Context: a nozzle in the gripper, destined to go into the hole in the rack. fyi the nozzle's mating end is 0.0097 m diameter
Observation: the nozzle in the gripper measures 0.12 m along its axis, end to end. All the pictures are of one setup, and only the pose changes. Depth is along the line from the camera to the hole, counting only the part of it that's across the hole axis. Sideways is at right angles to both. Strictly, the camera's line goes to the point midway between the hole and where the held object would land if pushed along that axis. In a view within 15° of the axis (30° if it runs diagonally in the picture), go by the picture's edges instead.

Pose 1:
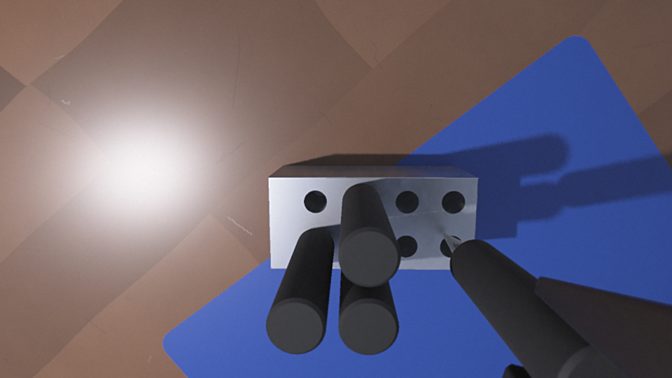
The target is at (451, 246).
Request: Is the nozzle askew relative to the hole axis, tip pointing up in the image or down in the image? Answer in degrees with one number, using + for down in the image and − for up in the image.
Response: 3

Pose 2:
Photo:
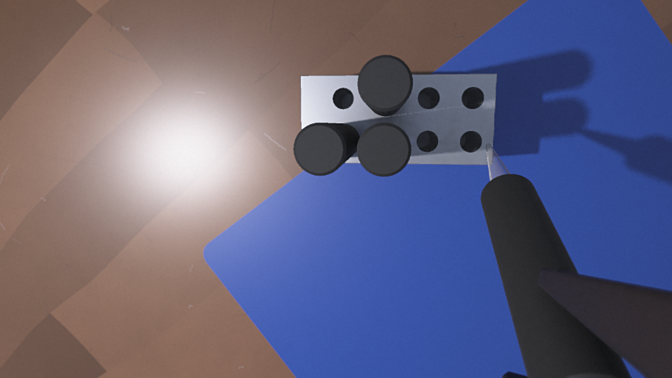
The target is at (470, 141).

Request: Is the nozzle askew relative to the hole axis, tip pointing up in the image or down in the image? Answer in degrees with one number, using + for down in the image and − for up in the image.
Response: -20

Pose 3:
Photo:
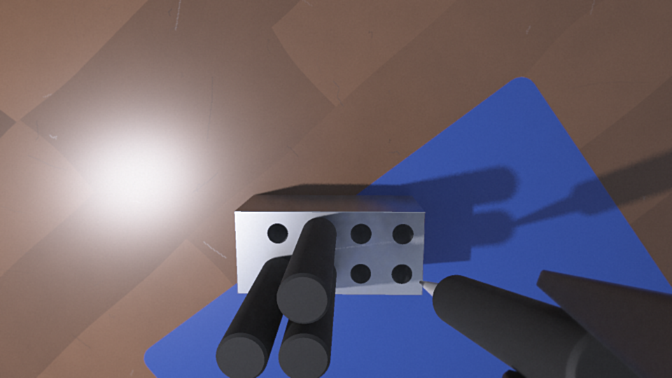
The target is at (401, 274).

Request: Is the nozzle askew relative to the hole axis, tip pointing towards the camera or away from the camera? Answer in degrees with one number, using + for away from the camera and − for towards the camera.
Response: 11

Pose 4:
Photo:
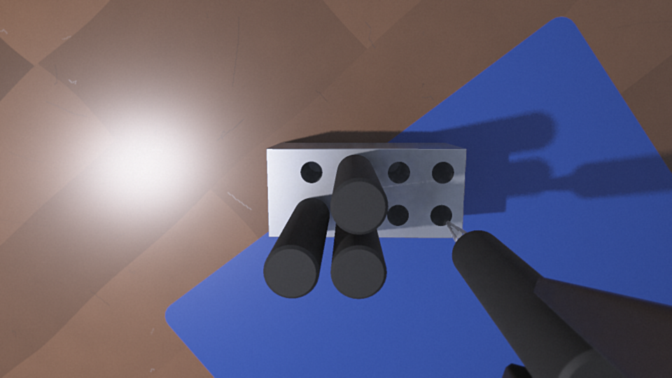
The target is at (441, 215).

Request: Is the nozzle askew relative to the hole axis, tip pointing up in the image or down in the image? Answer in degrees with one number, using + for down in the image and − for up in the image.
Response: 0

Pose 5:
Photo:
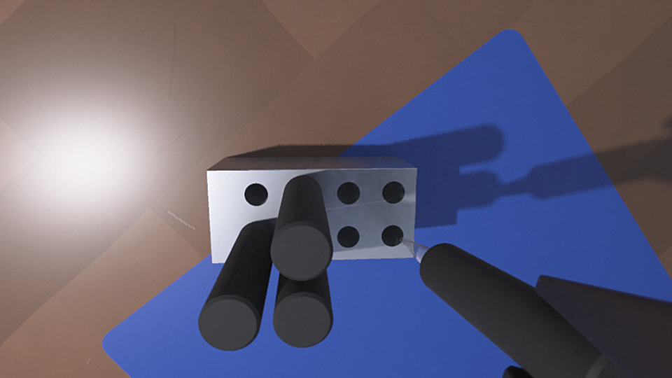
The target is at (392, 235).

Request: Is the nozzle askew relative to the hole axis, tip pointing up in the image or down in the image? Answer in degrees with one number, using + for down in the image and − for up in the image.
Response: 5

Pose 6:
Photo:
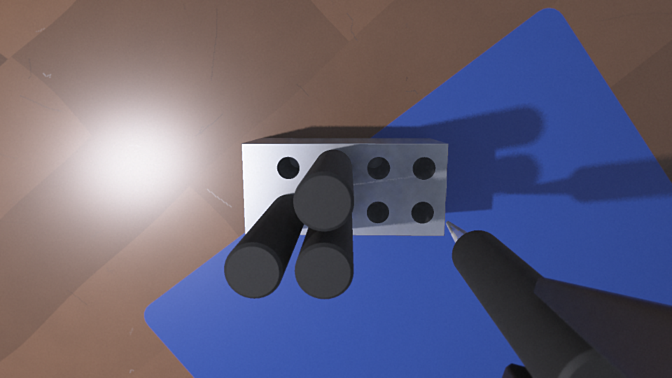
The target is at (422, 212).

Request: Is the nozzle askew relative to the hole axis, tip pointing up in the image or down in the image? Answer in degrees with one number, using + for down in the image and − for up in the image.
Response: 0
